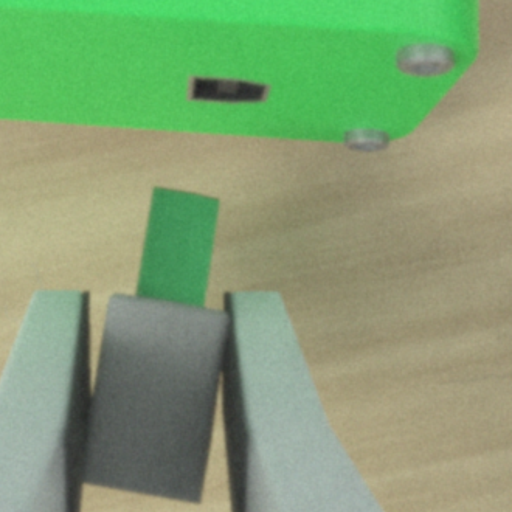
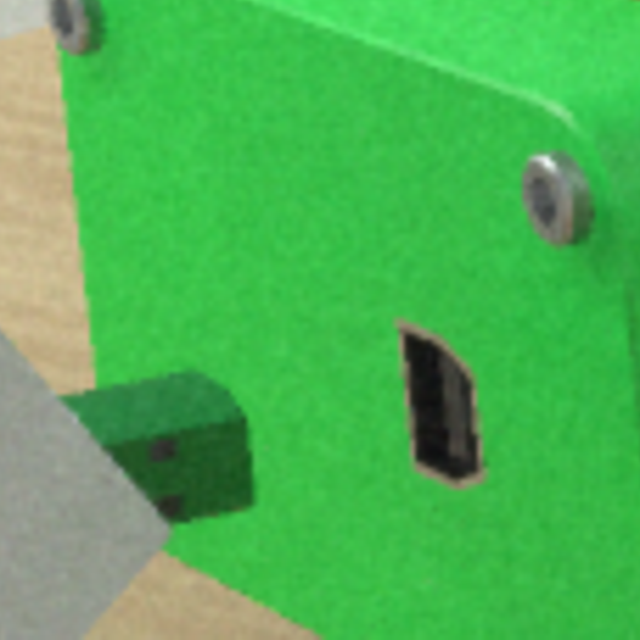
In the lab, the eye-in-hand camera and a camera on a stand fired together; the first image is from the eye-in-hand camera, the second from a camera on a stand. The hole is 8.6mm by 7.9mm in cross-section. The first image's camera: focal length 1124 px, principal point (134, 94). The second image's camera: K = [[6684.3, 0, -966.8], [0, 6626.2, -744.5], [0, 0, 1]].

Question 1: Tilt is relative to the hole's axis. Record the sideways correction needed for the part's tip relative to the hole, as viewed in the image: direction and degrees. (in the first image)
Left, 5°
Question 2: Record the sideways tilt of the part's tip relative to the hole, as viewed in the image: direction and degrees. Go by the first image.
Right, 5°
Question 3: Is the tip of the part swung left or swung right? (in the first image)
It's swung right.
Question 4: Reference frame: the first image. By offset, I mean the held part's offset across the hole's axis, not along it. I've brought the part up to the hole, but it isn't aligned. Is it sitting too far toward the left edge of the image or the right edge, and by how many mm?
The left edge, 4 mm
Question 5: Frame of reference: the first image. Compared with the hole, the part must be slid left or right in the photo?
Right
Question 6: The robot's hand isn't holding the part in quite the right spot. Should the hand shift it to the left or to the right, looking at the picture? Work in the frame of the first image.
It should shift it to the right.
